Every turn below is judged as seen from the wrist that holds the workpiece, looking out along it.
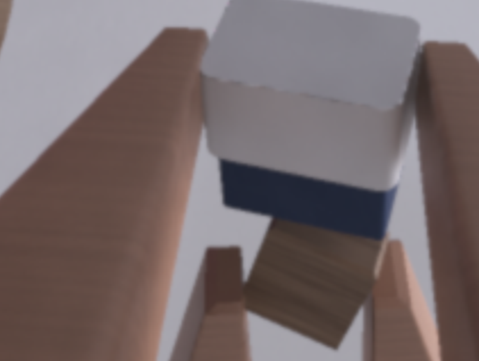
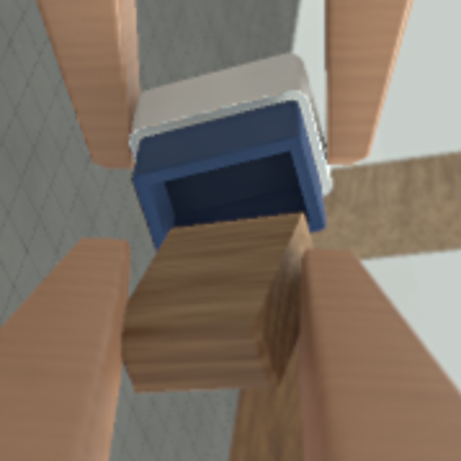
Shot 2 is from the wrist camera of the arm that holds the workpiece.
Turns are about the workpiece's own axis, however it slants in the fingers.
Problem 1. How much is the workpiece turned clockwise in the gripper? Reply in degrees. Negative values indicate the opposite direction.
-20
